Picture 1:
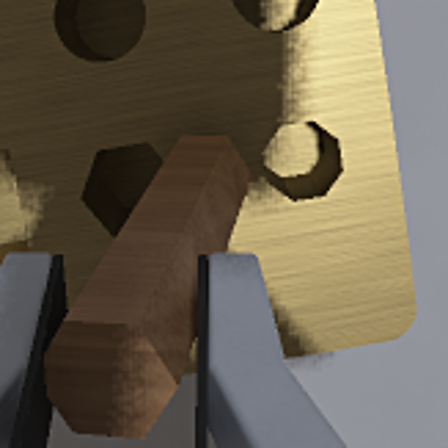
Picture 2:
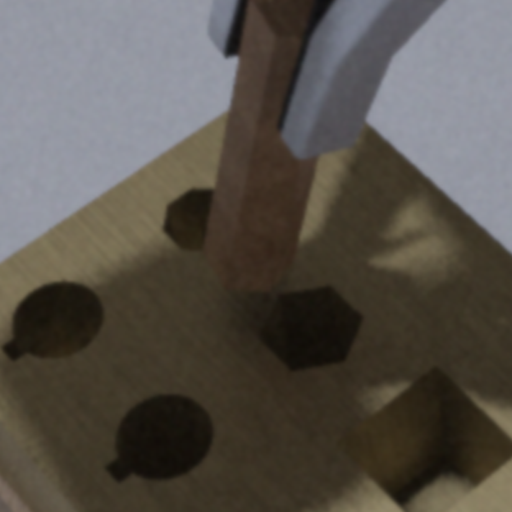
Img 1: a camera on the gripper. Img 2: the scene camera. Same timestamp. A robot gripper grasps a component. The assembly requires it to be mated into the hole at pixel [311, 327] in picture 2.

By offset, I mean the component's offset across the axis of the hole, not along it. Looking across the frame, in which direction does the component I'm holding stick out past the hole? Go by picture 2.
To the left.
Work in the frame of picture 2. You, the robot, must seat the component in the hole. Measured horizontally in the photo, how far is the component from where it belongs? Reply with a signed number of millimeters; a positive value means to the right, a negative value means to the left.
-8 mm
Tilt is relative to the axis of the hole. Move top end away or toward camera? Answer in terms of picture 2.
away
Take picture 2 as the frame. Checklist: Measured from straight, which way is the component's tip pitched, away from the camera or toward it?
The tip is pitched 5° away from the camera.
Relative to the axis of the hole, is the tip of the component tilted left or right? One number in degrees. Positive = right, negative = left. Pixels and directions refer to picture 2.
-12
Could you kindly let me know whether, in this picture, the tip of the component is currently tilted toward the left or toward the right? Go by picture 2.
The tip is tilted toward the left.
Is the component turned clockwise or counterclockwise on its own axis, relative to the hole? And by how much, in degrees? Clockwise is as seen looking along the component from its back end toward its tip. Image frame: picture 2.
Clockwise, 9°
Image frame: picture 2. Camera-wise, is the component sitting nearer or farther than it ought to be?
farther
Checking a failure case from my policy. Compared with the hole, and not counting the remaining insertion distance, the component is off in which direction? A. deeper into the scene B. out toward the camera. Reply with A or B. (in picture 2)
A
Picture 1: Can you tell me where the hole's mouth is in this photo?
(130, 190)
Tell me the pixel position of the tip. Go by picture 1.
(205, 174)
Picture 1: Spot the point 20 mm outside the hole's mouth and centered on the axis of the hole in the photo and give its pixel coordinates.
(119, 212)
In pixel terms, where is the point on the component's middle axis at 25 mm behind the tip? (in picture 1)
(176, 233)
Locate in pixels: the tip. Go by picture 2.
(248, 255)
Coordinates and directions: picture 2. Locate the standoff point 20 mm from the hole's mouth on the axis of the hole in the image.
(299, 253)
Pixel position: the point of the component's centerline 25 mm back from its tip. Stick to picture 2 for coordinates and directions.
(268, 164)
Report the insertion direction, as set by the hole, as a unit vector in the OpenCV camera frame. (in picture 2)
[0.02, 0.67, 0.74]
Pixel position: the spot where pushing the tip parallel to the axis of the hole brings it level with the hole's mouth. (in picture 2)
(253, 283)
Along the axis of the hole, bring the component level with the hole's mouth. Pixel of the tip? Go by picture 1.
(205, 167)
